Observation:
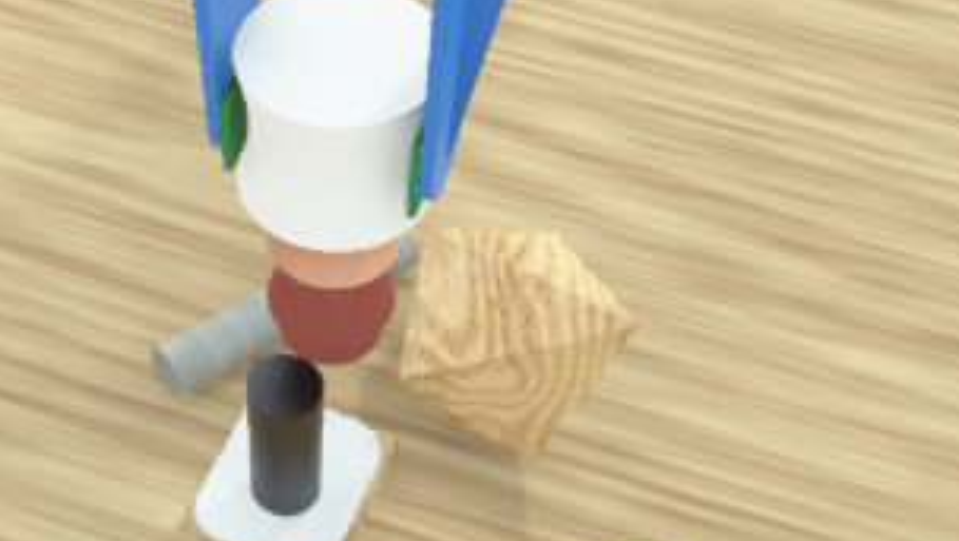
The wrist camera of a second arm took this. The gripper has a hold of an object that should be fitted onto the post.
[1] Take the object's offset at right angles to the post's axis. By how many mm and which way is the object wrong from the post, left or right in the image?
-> 8.4 mm right

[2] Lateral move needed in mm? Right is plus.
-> -8.4 mm

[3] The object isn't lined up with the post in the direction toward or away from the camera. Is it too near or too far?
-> Too far

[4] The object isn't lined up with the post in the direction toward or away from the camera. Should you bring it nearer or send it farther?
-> Nearer
